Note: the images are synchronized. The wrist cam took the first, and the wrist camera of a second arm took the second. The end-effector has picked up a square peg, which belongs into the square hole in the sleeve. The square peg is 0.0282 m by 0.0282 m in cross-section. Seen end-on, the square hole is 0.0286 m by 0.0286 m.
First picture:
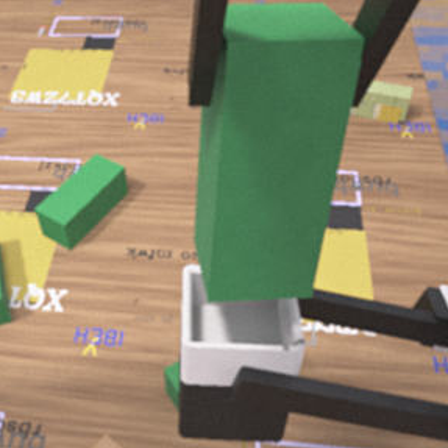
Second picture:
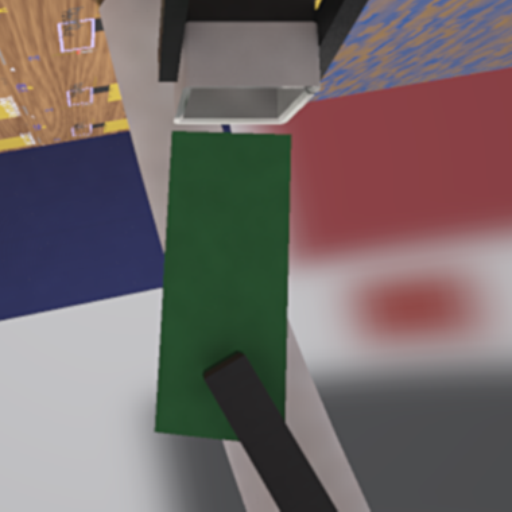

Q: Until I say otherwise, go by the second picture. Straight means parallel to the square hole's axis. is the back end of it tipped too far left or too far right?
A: left

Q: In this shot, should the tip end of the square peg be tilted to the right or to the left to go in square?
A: It should be tilted to the left.

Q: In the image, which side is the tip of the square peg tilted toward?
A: Right

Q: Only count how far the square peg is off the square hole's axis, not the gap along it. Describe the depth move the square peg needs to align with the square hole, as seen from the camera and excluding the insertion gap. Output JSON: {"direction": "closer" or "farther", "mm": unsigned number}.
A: {"direction": "farther", "mm": 2.4}

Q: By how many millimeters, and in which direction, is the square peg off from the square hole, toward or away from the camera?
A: 2.4 mm toward the camera

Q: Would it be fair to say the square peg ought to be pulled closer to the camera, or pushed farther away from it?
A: pushed

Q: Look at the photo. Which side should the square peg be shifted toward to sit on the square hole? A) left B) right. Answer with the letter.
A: B
